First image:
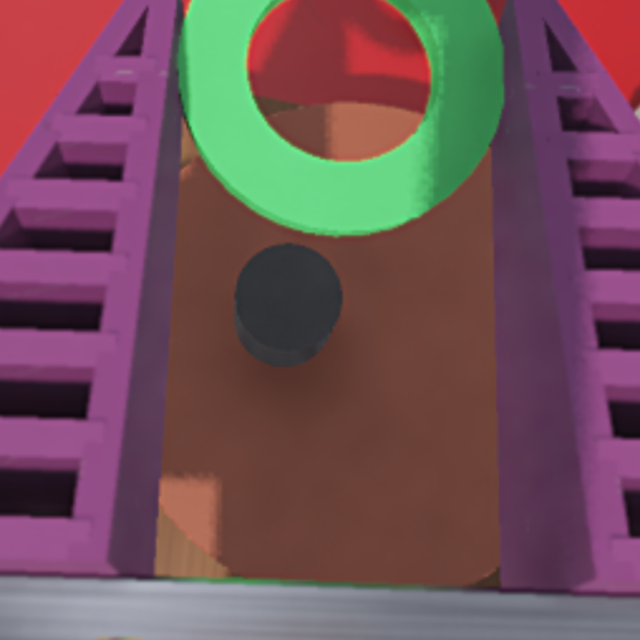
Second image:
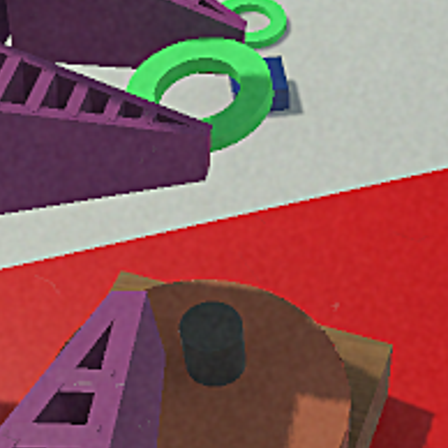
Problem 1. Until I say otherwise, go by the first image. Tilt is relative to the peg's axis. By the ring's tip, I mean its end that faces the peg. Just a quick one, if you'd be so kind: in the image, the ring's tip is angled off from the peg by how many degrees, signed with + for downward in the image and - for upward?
-7.7°
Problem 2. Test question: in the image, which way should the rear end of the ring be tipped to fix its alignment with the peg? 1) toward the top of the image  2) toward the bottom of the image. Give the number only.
1
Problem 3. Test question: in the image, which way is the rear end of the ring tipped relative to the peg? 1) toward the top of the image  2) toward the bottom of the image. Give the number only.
2
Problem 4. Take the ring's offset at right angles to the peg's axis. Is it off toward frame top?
Yes
